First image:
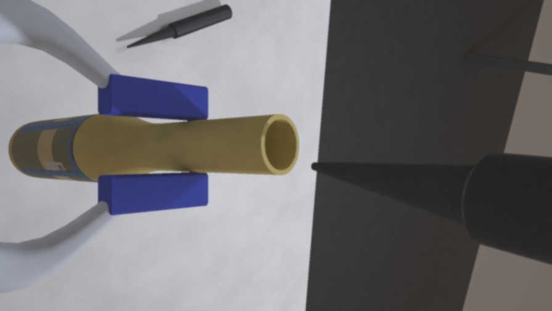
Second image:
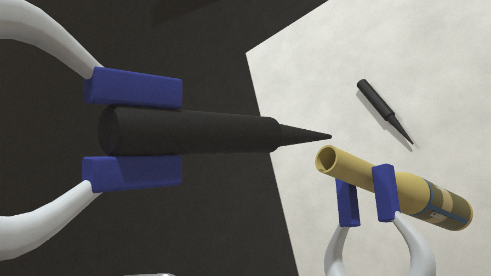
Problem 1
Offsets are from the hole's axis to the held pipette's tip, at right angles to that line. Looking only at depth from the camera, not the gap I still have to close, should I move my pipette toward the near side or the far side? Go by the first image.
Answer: Toward the near side.
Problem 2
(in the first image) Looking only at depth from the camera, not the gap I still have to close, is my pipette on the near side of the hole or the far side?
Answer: It's on the far side.
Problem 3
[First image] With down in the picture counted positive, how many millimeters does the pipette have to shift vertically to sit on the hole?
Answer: -5.6 mm
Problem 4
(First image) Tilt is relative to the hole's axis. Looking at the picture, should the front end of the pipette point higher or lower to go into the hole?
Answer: lower
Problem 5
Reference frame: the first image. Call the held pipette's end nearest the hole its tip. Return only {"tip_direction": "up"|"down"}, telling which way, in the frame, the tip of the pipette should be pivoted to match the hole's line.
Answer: {"tip_direction": "down"}
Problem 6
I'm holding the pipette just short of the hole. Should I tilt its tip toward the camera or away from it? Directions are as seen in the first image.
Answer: Toward the camera.
